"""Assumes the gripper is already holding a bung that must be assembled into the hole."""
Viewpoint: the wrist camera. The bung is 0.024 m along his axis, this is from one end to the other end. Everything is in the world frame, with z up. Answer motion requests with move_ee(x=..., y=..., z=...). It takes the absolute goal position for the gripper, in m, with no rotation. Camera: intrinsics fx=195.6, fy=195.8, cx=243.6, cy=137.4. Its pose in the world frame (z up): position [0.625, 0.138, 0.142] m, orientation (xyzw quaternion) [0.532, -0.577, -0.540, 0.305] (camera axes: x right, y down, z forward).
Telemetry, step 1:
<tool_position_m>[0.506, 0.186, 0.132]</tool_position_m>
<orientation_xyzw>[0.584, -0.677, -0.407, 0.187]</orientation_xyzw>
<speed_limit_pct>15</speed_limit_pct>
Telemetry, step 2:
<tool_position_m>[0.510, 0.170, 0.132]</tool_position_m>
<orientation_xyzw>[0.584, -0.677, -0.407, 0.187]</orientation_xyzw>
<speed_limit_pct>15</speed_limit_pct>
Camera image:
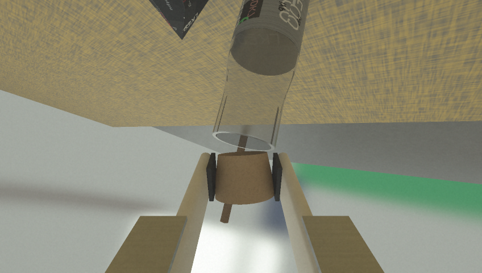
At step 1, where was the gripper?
[0.506, 0.186, 0.132]
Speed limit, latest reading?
15%
